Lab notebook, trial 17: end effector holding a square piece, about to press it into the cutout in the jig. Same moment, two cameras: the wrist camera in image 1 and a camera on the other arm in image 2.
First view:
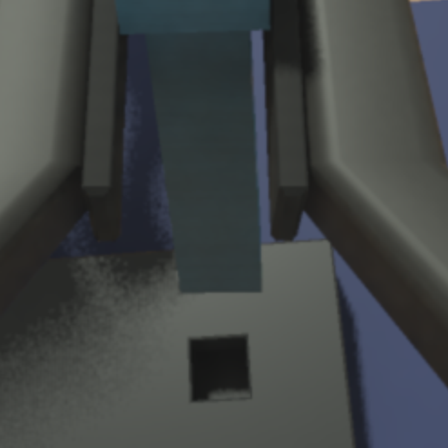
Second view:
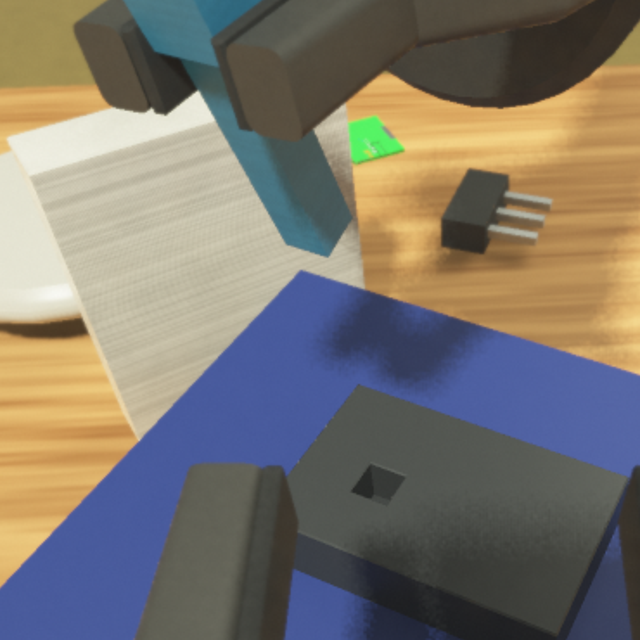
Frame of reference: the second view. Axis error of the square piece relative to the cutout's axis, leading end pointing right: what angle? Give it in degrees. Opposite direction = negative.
+12.9
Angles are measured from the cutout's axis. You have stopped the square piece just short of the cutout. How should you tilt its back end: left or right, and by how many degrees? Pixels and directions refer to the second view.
Right, 12.9°
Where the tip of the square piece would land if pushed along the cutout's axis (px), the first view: (254, 361)
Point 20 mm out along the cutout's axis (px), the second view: (370, 411)
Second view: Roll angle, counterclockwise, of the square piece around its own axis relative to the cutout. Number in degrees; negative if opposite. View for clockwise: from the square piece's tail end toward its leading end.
-2.5
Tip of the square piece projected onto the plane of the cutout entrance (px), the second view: (355, 476)
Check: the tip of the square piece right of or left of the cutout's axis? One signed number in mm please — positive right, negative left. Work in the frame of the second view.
-4.3
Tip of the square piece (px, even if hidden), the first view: (221, 260)
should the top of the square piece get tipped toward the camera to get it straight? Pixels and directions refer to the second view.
no
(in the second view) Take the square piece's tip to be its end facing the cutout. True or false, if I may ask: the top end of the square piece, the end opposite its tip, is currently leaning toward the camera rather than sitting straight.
True
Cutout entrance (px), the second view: (378, 483)
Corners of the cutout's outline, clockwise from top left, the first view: (189, 339), (245, 335), (249, 396), (192, 400)
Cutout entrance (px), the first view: (219, 367)
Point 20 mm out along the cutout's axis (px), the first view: (205, 340)
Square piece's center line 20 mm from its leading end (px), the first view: (209, 121)
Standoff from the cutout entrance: 55.9 mm
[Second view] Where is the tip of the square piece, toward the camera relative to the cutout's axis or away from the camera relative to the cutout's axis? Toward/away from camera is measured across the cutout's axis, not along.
Away
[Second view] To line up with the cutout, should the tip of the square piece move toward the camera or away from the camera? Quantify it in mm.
2.4 mm toward
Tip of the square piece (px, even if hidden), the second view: (320, 233)
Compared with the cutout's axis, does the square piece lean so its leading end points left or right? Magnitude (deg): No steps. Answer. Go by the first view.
1.6° left
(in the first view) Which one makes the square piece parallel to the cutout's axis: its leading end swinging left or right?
Right
